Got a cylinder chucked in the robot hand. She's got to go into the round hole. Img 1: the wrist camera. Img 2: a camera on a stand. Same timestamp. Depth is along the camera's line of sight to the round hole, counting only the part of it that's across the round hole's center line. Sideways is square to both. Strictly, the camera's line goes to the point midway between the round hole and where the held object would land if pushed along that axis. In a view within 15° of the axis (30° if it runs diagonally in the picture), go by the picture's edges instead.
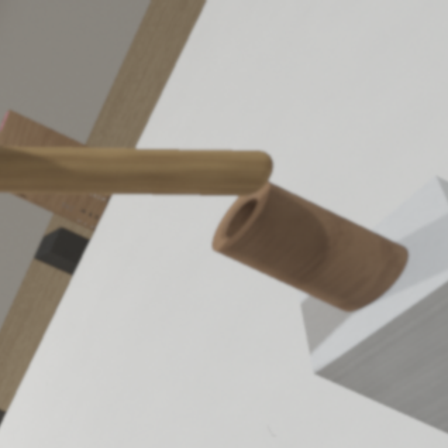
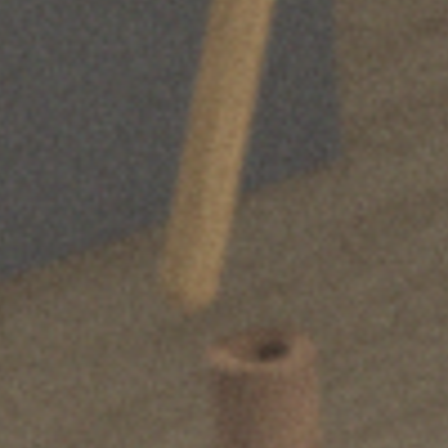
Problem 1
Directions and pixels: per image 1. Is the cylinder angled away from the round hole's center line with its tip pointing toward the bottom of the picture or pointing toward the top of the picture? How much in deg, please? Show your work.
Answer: Tip at [268, 173]
30 mm back along its center line: [25, 170]
If it were straight, that would be at [52, 69]
The difference has a component of 101.6 px toward the bottom of the picture
At about 10.63 px/mm, that's 101.6 / 10.63 = 9.6 mm
Its tail end leans asin(9.6 / 30) = 19° that way, so its tip points toward the top of the picture
Answer: 19° up
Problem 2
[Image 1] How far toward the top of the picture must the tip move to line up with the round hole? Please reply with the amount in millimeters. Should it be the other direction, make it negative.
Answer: -5.1
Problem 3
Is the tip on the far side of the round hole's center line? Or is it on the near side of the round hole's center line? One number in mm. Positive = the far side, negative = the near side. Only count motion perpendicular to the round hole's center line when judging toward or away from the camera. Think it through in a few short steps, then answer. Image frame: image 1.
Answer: Image 1: tip at [268, 173], round hole at [239, 216]
Image 2: tip at [183, 311], round hole at [260, 348]
Let g be the gap along the axis, d the offset away from image 1's camera, and s the offset downward in image 1
s ≈ -5.1 mm
In image 1 it looks 0.2 mm out along the axis: 0.91 g + 0.41 d + 0.01 s = 0.2
In image 2 it looks 3.7 mm out along the axis: 0.92 g - 0.37 d + 0.11 s = 3.7
Solving: g = 2.6 mm, d = -5.1 mm
Answer: -5.1
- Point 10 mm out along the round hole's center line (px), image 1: [175, 186]
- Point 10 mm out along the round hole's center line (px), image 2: [252, 238]
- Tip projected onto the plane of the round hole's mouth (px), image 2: [185, 338]
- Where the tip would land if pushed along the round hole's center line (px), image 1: [286, 182]
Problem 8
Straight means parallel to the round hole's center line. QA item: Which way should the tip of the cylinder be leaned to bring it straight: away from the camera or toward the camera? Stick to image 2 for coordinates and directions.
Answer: The tip should be leaned 13° away from the camera.
